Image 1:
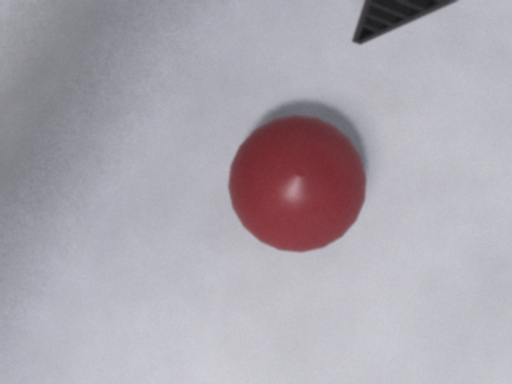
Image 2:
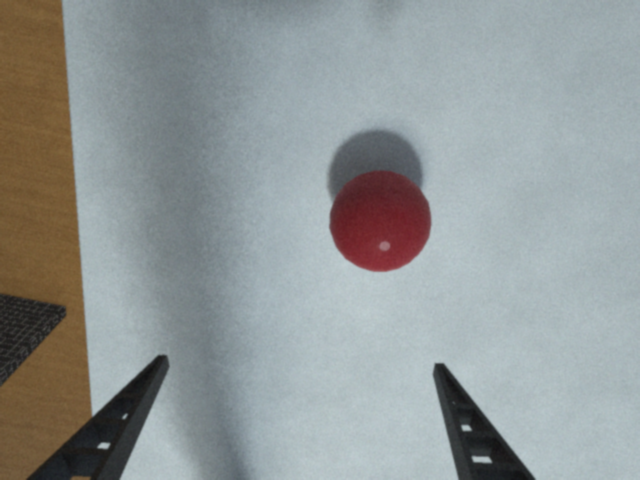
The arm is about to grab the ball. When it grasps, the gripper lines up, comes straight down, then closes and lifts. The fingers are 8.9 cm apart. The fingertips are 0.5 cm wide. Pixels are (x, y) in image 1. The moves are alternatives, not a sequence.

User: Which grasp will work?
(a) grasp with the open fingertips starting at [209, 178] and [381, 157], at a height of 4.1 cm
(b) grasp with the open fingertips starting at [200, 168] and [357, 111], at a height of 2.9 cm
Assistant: (a)
